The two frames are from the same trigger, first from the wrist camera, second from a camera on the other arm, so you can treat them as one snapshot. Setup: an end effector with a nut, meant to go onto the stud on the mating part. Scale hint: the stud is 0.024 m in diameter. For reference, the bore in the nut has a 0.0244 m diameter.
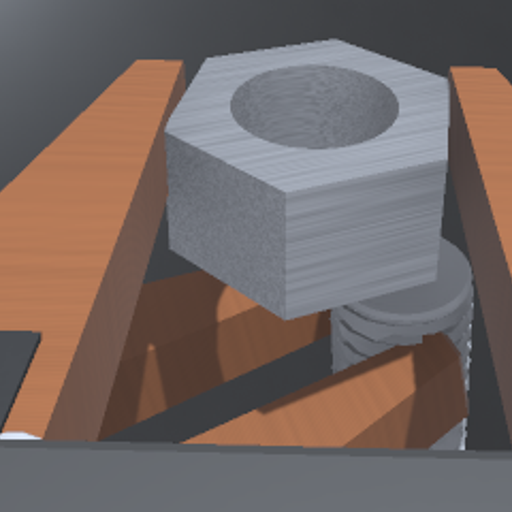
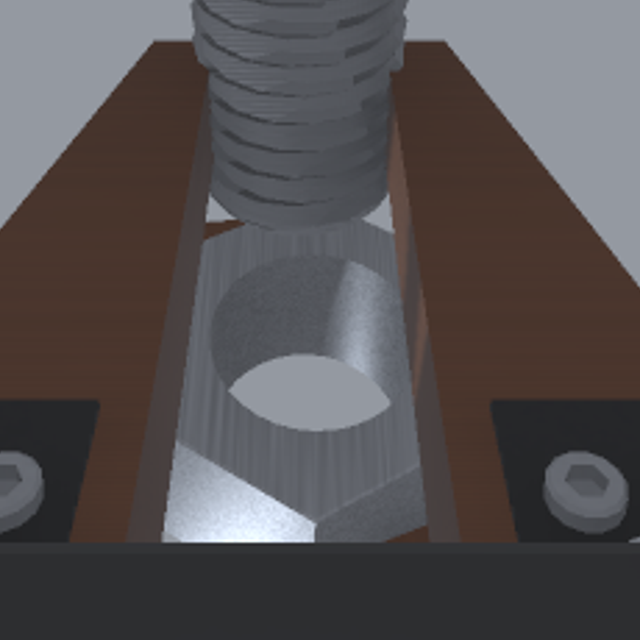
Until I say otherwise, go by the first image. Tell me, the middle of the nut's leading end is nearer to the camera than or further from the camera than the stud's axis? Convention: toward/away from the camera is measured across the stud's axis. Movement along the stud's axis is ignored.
nearer
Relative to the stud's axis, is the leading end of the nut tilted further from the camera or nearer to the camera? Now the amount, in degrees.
1.4° further
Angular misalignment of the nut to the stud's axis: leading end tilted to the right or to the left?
left
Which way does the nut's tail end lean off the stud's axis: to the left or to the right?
right
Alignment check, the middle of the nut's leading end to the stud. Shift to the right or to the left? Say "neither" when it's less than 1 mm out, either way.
right
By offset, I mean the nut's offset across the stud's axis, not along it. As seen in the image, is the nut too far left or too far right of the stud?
Too far left
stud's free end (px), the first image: (401, 267)
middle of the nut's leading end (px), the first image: (312, 218)
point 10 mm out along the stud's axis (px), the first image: (401, 216)
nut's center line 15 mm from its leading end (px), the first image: (314, 135)
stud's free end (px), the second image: (299, 169)
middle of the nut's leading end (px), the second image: (314, 335)
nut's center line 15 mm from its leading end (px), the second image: (308, 411)
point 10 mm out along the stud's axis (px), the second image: (300, 228)
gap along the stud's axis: 13 mm
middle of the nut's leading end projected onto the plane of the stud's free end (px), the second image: (314, 259)
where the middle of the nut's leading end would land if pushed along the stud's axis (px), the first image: (315, 284)
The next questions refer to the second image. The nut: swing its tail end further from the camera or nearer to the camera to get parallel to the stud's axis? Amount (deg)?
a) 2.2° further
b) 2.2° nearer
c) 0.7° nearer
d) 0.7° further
b
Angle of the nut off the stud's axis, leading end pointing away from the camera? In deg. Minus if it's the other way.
-2.2
